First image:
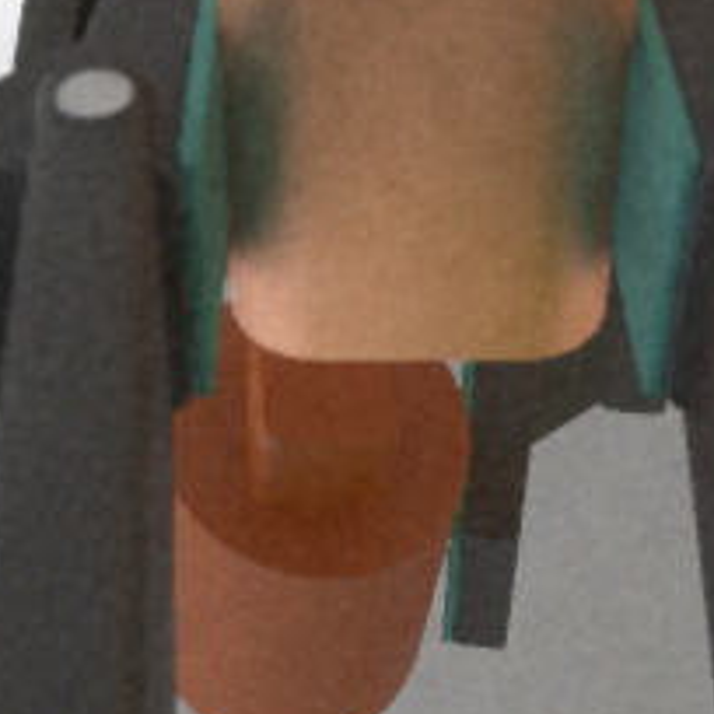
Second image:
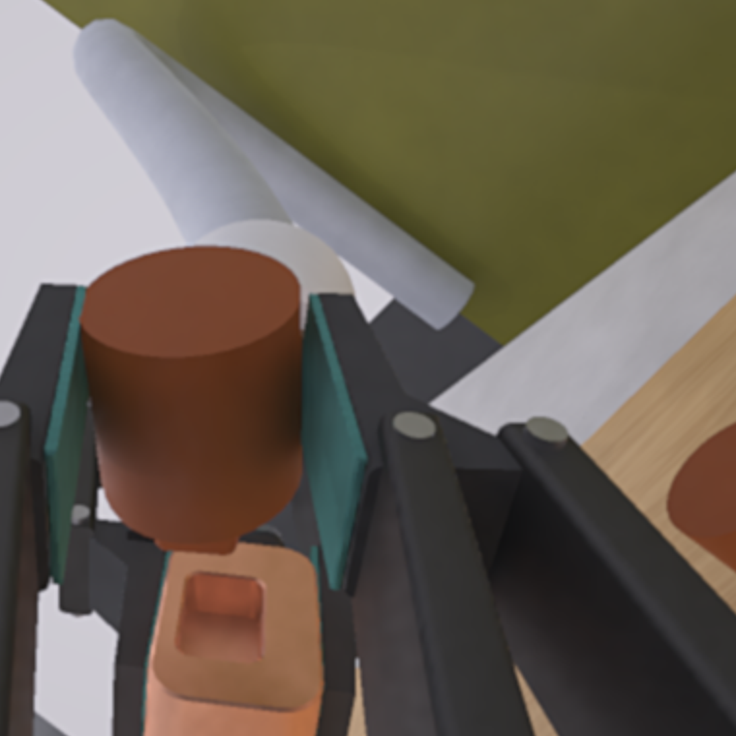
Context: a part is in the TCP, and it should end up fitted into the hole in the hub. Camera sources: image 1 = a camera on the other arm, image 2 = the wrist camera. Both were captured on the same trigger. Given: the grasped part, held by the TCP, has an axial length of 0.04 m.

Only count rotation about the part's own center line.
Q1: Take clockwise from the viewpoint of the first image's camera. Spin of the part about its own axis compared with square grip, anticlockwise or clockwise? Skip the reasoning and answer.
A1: anticlockwise
